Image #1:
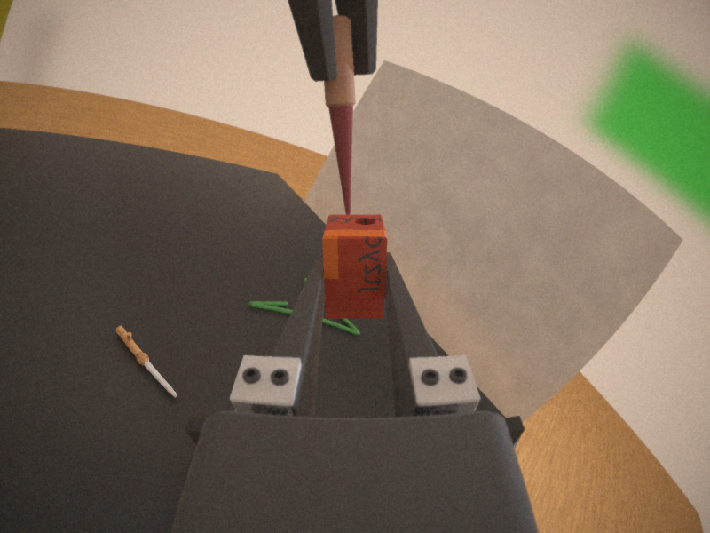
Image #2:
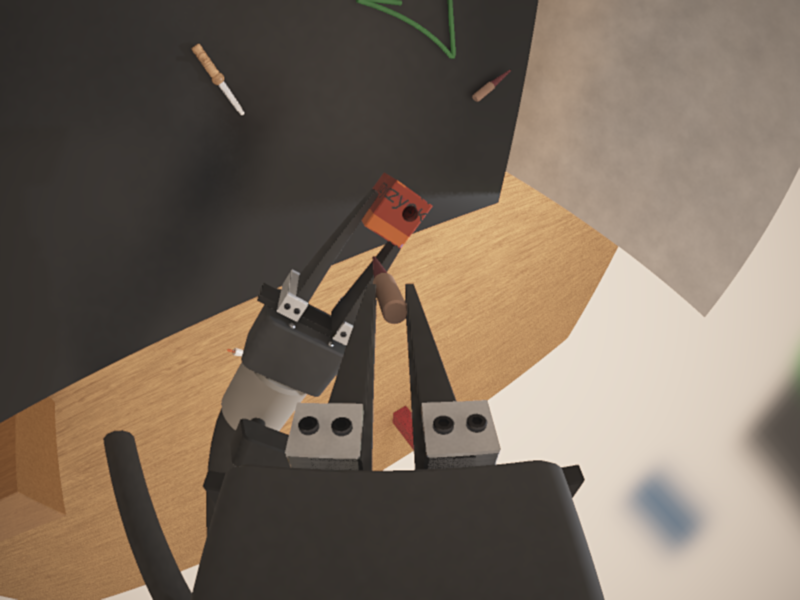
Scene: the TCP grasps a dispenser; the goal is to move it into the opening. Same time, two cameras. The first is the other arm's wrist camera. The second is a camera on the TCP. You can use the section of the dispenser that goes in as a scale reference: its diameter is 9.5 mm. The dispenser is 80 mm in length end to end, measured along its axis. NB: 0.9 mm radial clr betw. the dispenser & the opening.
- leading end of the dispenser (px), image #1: (348, 213)
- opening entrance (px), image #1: (365, 221)
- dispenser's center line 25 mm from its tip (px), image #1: (343, 153)
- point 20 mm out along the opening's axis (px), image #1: (365, 184)
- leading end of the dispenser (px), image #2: (373, 257)
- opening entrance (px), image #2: (410, 213)
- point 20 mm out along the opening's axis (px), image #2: (418, 221)
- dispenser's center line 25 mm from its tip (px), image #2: (378, 270)
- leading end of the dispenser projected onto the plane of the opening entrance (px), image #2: (370, 250)
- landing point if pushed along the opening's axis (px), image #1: (348, 246)
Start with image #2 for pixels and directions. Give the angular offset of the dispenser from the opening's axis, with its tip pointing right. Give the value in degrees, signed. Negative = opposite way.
2
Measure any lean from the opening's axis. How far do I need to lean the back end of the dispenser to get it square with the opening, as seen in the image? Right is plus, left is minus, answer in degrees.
2°
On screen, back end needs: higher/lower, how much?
Lower, 3°
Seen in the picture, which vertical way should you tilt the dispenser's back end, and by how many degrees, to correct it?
Down, 3°
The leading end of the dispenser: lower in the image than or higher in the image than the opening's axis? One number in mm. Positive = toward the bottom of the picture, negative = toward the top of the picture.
23
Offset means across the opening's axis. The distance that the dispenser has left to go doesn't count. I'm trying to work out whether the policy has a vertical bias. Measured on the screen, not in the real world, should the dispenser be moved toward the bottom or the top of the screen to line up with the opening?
Top
